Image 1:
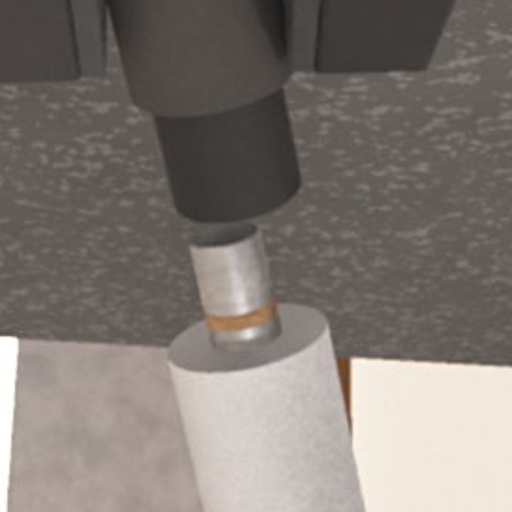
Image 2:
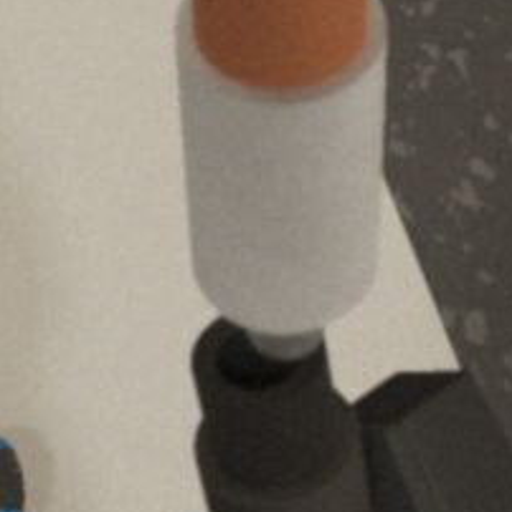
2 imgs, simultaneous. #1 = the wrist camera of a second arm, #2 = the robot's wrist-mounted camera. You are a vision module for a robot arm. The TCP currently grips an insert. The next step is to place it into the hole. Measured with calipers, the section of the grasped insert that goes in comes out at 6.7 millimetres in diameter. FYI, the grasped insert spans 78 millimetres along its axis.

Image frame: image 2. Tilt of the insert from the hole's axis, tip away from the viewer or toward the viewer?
away
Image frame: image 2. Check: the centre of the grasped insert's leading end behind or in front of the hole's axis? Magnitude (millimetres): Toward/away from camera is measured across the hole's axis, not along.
in front, 0.6 mm
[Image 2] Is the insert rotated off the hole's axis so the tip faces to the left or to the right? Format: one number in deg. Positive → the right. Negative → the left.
-5
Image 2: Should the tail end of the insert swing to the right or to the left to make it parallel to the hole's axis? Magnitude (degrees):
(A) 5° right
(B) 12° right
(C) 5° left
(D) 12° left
C
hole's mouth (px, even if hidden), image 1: [237, 191]
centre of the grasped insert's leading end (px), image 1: [224, 234]
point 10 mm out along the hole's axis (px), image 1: [258, 284]
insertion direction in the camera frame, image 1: [-0.19, -0.89, -0.41]
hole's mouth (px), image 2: [258, 353]
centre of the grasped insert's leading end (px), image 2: [286, 328]
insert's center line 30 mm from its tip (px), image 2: [281, 95]
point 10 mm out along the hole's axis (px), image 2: [241, 274]
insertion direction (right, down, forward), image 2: [0.12, 0.77, 0.62]
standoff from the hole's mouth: 3.1 mm
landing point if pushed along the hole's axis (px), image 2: [291, 352]
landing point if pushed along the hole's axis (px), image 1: [217, 205]
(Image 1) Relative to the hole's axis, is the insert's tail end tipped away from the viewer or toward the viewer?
toward
